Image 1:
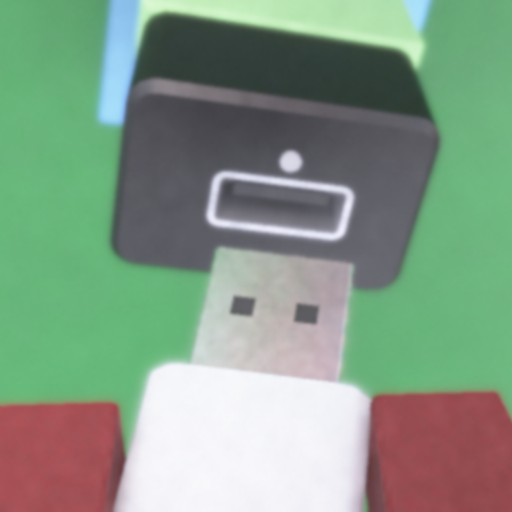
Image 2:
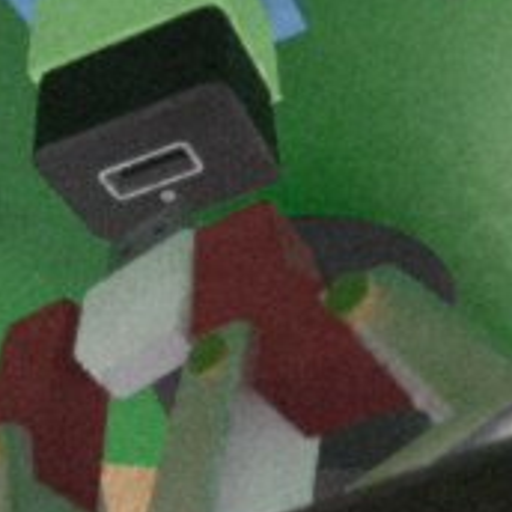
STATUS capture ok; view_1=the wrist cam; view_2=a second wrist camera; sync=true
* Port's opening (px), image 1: (280, 206)
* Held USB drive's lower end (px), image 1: (284, 267)
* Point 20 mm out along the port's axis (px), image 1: (289, 349)
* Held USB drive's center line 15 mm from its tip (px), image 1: (255, 429)
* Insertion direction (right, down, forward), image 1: [-0.09, -0.50, 0.86]
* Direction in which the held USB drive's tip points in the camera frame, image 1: [0.11, -0.73, 0.67]
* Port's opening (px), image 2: (150, 171)
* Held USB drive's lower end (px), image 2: (154, 232)
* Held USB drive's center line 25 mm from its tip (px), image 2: (147, 339)
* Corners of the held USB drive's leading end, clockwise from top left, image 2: (108, 243), (181, 196), (201, 220), (129, 266)
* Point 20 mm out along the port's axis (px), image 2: (151, 284)
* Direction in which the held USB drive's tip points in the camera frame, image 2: [-0.03, -0.50, 0.86]
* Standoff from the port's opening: 10.6 mm
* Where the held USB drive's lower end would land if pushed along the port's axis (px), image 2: (154, 174)
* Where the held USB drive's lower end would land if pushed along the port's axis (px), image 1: (280, 199)

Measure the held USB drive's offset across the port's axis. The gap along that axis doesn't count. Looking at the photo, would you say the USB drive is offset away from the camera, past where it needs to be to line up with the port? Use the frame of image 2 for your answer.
Yes

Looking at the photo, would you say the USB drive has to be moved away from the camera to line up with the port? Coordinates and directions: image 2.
No

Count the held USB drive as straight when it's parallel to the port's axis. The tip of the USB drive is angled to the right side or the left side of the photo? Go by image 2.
It is angled to the right side.

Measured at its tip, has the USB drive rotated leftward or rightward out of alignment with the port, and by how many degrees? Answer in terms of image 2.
Rightward, 2.2°

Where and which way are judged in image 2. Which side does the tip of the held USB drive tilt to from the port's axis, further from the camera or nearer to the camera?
Further

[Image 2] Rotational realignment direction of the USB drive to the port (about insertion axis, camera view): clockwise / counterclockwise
clockwise

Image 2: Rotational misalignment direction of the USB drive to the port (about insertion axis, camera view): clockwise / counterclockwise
counterclockwise
